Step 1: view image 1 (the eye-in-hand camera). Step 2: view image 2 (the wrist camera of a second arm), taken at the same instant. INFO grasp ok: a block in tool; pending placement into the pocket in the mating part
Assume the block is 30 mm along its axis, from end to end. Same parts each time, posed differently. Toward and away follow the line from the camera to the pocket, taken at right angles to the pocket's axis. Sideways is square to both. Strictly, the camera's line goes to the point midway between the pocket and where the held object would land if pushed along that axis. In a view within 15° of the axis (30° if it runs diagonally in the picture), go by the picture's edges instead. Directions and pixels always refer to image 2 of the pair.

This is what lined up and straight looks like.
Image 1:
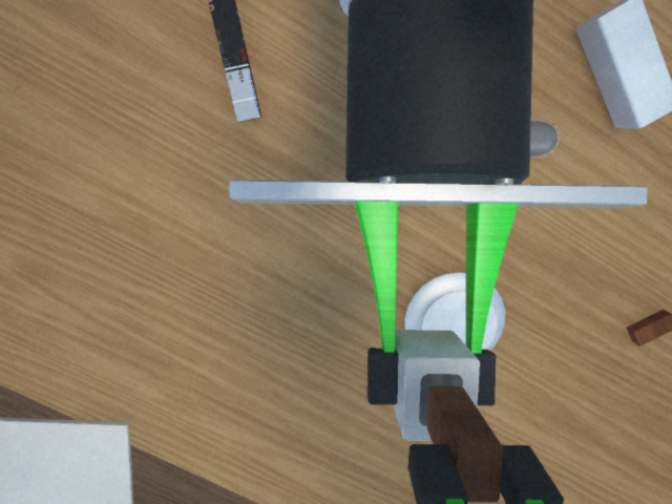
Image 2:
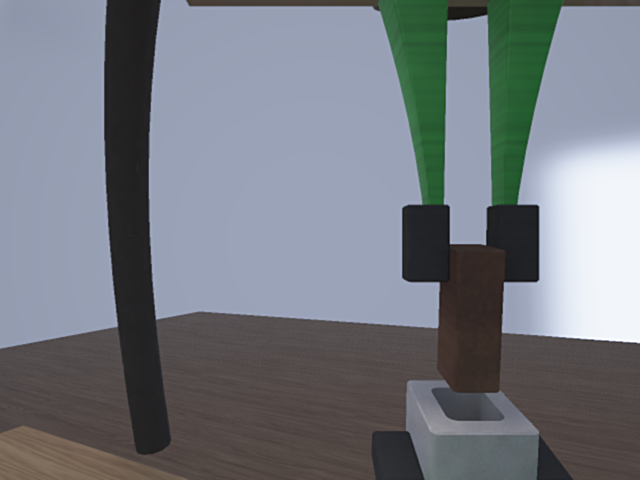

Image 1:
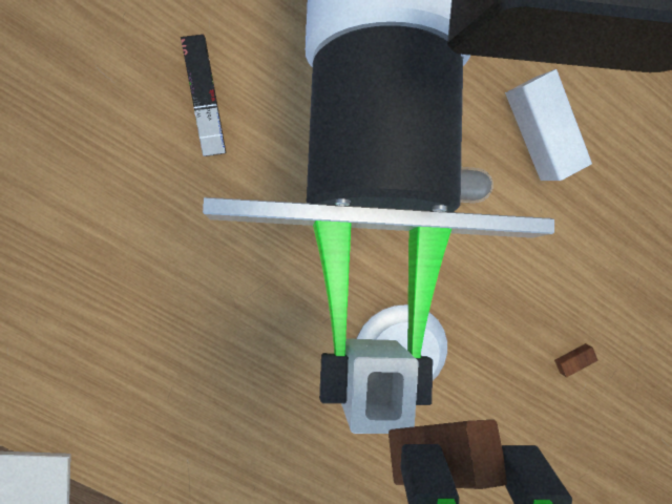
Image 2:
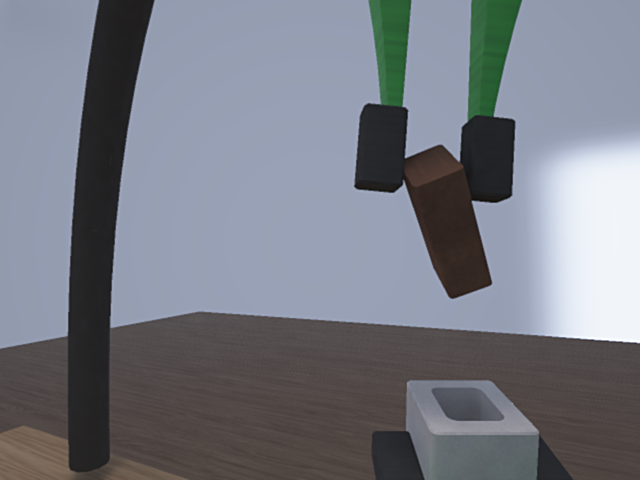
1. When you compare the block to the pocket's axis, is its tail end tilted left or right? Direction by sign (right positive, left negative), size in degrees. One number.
-13.1

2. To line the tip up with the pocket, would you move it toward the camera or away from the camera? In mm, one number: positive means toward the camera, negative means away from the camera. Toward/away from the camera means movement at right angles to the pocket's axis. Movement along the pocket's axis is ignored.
6.2

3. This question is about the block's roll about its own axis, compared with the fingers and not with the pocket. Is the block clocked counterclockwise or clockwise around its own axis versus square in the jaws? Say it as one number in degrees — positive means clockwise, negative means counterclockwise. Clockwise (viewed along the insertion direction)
-5.1
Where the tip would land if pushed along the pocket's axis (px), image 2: (457, 390)

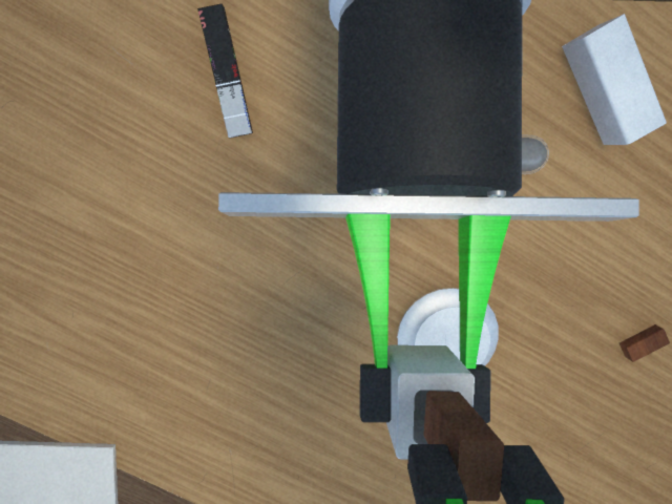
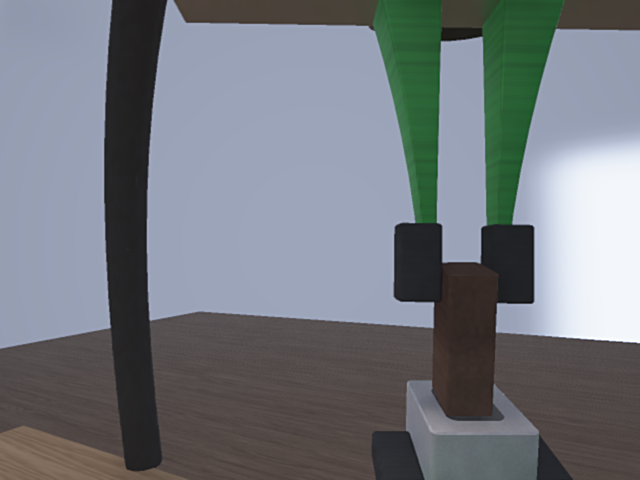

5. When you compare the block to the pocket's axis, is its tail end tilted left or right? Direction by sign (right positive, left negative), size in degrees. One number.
-0.2

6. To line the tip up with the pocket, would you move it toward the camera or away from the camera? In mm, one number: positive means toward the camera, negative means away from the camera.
-1.8

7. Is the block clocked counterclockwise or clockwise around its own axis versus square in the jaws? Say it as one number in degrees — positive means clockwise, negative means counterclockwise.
2.2
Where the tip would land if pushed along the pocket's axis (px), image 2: (460, 405)

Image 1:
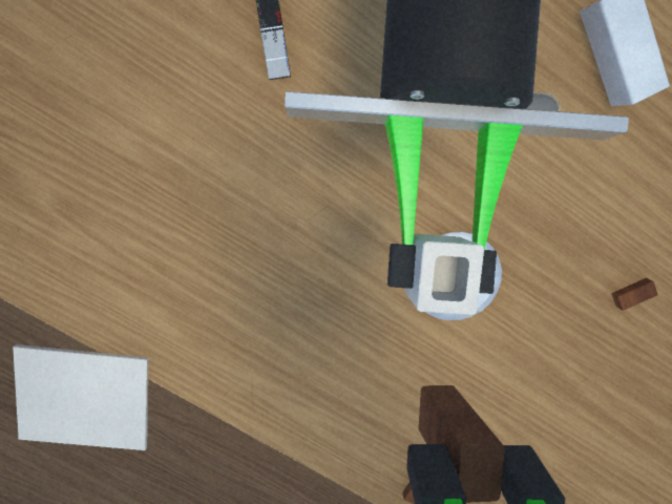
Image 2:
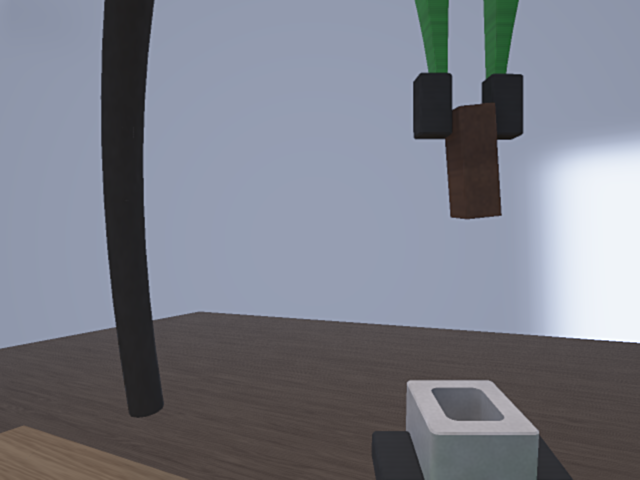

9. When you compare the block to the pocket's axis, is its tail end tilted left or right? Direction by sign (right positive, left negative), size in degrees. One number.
-5.5

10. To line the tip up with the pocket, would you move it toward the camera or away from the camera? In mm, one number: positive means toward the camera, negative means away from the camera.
32.1

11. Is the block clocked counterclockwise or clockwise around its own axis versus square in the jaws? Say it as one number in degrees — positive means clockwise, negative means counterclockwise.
0.7
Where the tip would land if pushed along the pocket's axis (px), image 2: (469, 355)

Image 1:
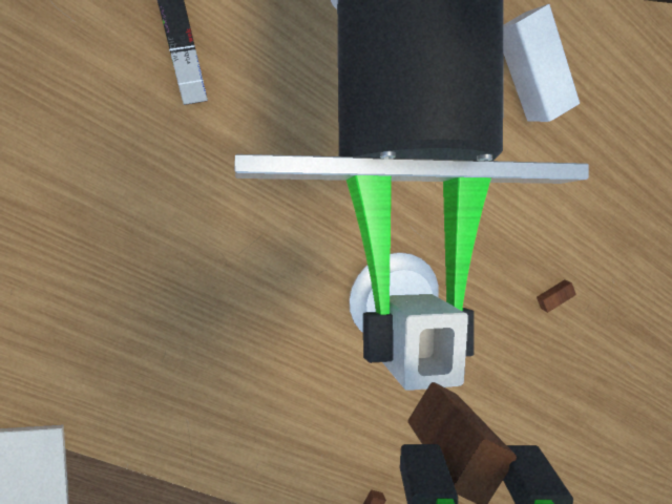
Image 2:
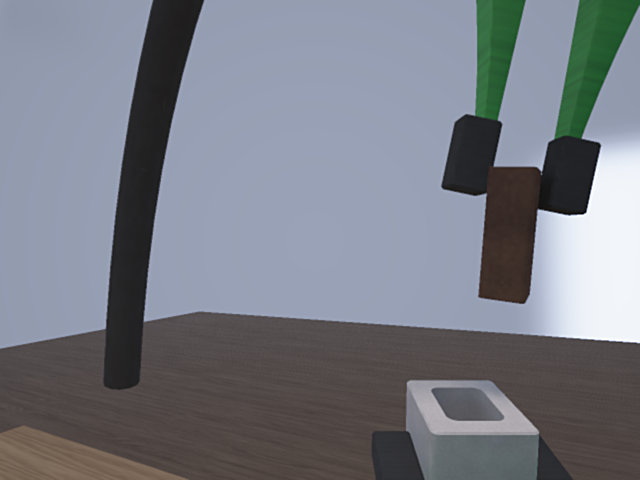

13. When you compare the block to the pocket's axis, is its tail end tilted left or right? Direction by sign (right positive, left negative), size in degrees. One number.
2.3

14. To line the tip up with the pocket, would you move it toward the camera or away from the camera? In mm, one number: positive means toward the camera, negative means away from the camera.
11.1

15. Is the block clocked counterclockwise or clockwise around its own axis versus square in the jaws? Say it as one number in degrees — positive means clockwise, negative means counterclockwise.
30.3
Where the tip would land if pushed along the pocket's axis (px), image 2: (500, 388)

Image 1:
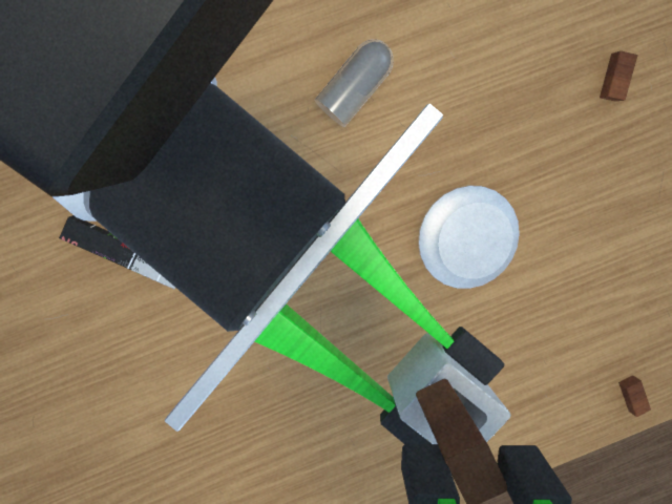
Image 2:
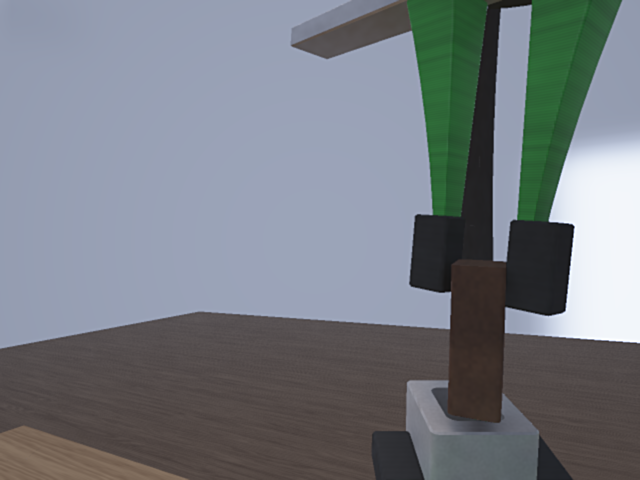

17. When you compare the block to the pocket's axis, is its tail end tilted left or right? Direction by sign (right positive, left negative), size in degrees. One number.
-0.2

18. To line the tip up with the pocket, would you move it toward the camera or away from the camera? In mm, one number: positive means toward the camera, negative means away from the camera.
-7.3

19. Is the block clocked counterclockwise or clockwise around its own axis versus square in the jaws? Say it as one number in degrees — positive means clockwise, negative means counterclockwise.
-27.1
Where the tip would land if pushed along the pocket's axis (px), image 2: (475, 419)
